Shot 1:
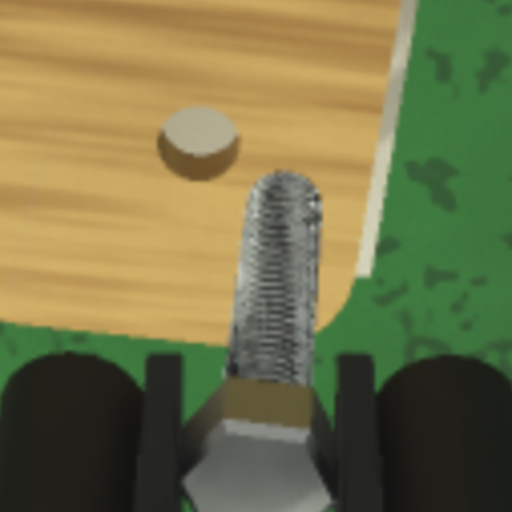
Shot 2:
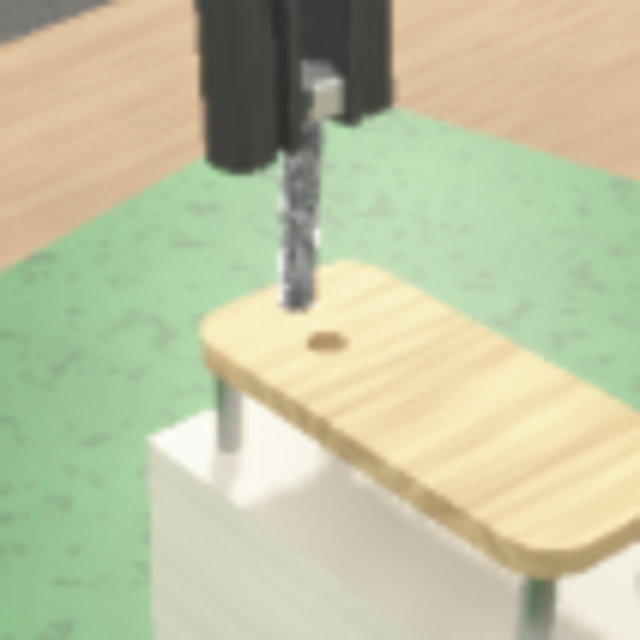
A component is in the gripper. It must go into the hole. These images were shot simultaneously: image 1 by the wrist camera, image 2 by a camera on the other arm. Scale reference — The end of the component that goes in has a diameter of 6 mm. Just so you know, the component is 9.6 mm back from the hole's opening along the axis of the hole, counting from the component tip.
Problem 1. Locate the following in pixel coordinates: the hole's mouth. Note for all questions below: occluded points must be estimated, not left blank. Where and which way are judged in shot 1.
x=198, y=144
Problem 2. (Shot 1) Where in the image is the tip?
x=284, y=203
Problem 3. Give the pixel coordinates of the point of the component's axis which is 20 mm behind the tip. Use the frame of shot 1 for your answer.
x=271, y=342
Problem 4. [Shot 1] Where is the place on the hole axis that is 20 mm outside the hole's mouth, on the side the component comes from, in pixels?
x=190, y=264
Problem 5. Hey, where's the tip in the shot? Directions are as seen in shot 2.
x=296, y=305
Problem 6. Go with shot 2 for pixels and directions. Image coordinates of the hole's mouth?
x=327, y=343
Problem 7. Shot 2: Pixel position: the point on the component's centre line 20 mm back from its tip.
x=301, y=183
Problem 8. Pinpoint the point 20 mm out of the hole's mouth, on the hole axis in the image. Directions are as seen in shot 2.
x=331, y=229
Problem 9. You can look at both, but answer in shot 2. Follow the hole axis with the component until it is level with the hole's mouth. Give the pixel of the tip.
x=295, y=359
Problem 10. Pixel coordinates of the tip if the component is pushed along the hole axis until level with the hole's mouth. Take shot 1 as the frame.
x=284, y=148
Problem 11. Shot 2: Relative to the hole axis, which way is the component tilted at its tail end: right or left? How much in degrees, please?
1° right
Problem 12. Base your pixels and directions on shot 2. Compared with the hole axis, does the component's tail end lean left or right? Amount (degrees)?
1° right
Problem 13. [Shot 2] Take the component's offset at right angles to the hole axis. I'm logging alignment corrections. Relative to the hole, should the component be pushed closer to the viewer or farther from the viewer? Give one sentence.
It should be pushed farther from the viewer.
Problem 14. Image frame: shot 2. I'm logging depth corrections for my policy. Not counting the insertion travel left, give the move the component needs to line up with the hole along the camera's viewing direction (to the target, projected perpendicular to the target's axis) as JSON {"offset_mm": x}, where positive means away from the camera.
{"offset_mm": 5}
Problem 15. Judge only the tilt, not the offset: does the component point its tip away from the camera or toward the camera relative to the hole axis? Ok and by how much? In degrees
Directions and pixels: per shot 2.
3° toward
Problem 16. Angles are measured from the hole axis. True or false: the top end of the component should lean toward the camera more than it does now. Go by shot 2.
True
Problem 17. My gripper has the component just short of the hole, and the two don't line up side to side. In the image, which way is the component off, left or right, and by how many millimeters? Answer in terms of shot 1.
Right, 7 mm
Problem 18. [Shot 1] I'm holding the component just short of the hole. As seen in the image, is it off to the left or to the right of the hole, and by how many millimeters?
To the right, 7 mm
